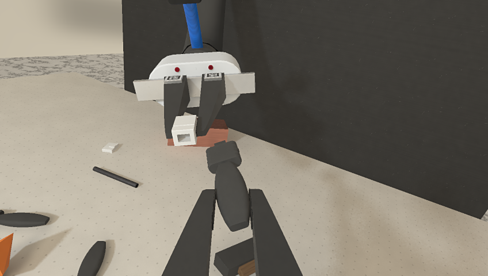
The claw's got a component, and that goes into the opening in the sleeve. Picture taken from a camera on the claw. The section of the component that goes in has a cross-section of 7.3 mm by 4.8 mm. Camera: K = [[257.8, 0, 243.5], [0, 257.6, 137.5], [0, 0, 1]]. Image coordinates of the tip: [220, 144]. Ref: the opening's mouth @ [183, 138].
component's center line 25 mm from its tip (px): [225, 167]
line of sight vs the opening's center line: 30.0°
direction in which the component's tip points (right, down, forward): [-0.20, -0.49, 0.85]
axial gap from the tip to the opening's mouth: 0.92 cm
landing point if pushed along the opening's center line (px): [220, 137]
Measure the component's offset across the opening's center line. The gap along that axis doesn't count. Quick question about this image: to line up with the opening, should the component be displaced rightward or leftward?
It should be displaced leftward.
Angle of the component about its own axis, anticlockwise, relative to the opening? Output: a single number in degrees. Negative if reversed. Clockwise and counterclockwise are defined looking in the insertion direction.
11.3
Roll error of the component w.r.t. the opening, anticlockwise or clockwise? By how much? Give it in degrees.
11.3° anticlockwise
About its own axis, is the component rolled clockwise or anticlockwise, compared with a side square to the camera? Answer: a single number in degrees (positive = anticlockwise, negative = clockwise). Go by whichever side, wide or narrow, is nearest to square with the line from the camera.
5.4
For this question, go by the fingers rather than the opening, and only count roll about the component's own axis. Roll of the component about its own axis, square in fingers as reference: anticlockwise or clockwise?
anticlockwise
